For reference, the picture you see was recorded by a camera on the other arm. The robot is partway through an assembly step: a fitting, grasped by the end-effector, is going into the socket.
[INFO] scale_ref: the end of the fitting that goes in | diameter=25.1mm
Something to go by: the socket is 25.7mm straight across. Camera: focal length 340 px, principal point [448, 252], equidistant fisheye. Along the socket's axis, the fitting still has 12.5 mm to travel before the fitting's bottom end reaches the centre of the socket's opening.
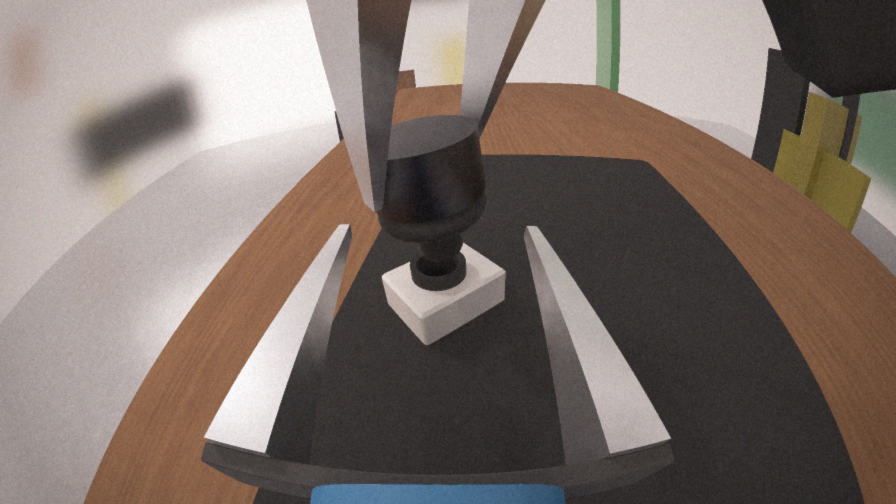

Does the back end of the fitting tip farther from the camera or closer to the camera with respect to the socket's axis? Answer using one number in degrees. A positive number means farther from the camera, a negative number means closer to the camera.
-3.0
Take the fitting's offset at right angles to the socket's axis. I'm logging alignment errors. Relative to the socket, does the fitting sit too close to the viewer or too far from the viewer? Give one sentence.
It sits too close to the viewer.
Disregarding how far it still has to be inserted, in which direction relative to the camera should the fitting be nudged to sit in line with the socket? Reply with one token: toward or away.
away
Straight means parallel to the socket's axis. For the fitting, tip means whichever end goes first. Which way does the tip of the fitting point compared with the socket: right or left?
Right
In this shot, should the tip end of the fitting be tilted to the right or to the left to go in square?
It should be tilted to the left.
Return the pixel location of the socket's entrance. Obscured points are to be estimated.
[437, 262]
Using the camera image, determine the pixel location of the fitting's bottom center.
[442, 250]
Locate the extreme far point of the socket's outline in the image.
[436, 250]
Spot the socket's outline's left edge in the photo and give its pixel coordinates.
[416, 264]
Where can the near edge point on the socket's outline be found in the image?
[438, 275]
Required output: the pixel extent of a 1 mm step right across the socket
1.7
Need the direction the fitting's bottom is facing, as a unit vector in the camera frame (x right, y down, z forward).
[0.17, 0.77, 0.61]
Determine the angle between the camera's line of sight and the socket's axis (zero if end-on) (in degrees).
53.9
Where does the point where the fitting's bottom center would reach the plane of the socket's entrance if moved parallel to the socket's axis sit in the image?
[444, 267]
